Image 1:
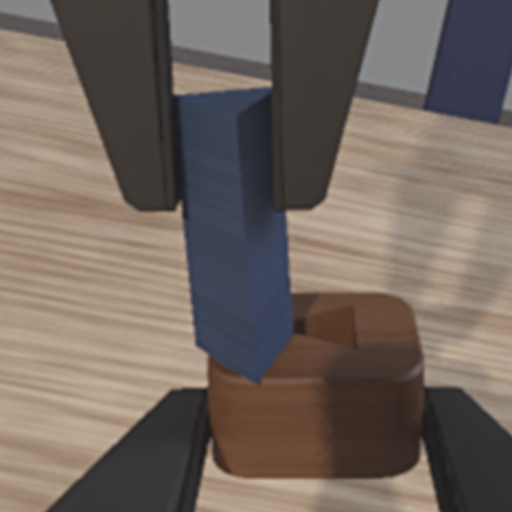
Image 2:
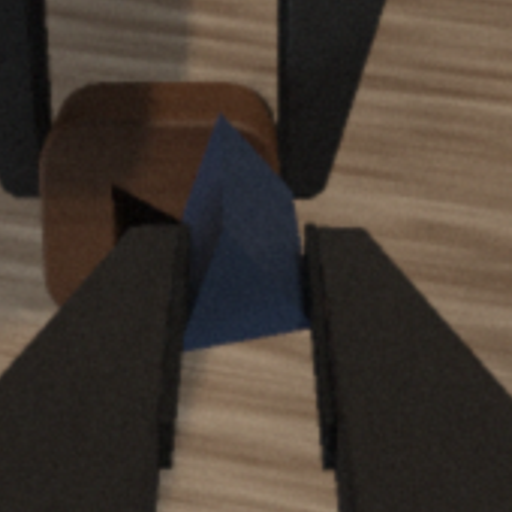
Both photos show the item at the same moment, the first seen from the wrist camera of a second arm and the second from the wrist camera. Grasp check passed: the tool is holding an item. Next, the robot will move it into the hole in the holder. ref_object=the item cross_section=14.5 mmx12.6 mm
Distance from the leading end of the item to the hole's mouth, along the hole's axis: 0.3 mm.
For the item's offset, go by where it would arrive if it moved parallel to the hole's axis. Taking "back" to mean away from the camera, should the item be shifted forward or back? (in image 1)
back
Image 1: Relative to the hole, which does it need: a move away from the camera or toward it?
away
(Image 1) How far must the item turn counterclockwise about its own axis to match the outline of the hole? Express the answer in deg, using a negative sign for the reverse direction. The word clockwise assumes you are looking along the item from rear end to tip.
19
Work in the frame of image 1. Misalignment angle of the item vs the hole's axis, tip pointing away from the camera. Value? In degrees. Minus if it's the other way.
1
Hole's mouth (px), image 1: (326, 326)
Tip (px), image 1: (248, 354)
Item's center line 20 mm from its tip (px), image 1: (238, 224)
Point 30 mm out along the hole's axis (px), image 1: (326, 134)
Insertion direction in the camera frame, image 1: [0.01, 0.93, 0.38]
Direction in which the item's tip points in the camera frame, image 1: [0.04, 0.92, 0.40]
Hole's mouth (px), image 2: (145, 236)
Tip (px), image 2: (231, 172)
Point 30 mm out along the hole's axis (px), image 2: (125, 353)
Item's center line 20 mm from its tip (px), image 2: (235, 235)
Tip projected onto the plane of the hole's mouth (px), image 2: (231, 171)
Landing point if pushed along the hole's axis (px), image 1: (248, 356)
